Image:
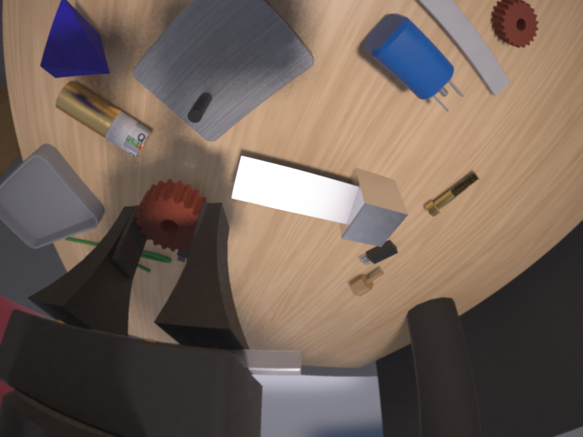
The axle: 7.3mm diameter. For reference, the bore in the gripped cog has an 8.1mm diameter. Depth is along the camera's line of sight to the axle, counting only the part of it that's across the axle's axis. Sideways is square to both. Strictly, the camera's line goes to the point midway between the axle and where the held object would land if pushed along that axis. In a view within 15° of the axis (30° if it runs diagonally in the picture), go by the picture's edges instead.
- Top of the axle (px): (194, 117)
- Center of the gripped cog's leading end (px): (176, 208)
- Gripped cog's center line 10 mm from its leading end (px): (170, 223)
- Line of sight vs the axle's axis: 32°
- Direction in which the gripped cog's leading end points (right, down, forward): [-0.04, -0.66, 0.75]
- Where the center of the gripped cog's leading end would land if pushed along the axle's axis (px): (198, 155)
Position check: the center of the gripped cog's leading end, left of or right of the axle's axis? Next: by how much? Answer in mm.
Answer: Right, 11.3 mm
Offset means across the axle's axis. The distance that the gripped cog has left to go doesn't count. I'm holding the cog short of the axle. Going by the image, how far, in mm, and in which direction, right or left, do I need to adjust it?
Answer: 11.3 mm, left
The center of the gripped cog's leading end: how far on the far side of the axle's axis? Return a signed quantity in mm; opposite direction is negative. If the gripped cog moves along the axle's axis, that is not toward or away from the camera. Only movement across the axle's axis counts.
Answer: +20.5
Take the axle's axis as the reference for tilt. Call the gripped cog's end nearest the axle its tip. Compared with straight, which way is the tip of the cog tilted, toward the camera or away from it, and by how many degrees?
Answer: Away from the camera, 6°
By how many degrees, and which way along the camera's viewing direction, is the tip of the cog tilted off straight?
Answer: 6° away from the camera
